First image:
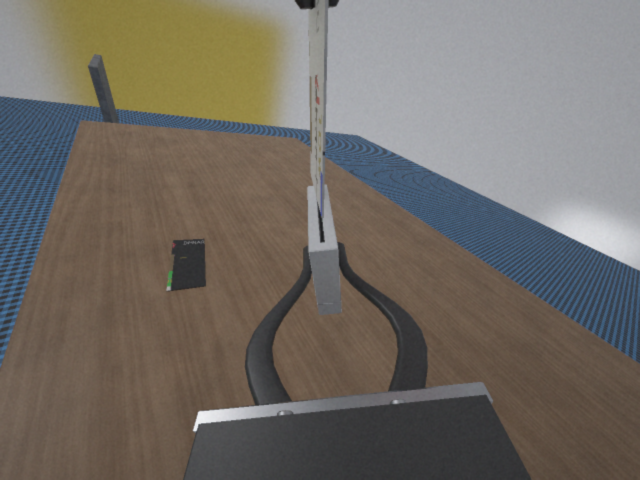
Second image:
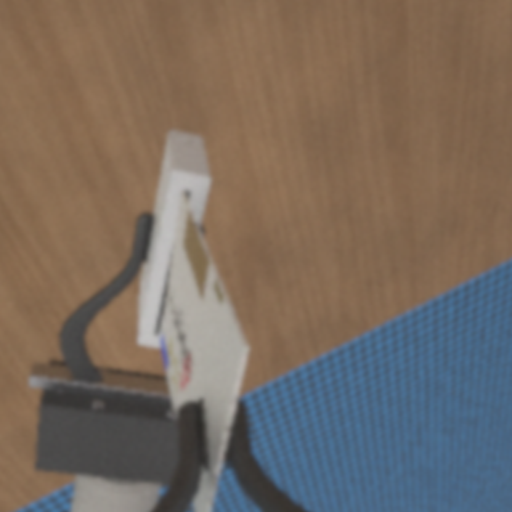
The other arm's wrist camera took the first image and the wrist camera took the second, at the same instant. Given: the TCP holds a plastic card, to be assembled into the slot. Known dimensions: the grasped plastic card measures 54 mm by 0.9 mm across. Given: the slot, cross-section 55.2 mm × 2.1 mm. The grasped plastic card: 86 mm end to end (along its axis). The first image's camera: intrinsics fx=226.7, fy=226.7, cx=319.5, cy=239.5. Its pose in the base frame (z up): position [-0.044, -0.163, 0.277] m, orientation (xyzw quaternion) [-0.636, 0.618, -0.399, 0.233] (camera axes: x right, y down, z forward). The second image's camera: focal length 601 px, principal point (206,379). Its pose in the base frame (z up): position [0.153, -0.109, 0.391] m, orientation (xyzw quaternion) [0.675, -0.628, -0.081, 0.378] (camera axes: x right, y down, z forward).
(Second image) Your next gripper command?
Swing the plastic card's tail end 6 degrees to the left, pivoting on its tip. Roll it 4 degrees clockwise, as seen from its tail end. Shift the plastic card 3.3 mm further from the camera. Then guide it straight in.

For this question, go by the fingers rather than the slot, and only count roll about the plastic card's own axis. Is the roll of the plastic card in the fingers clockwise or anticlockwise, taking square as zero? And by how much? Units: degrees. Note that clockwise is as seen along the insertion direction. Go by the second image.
clockwise, 14 degrees
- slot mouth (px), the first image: (319,210)
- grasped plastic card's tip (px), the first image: (316,192)
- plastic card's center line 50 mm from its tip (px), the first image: (315,72)
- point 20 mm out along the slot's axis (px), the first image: (315,173)
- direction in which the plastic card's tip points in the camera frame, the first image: [-0.01, 0.82, 0.58]
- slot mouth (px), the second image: (171,268)
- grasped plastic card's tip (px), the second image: (171,272)
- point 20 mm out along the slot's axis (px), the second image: (172,298)
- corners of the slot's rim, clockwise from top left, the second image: (184,190), (191,192), (159,335), (153,334)
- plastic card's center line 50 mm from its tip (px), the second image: (195,359)
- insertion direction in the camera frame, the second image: [-0.06, -0.61, 0.79]
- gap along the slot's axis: 8.9 mm
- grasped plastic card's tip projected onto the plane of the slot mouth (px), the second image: (170,260)
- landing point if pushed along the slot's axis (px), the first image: (317,207)
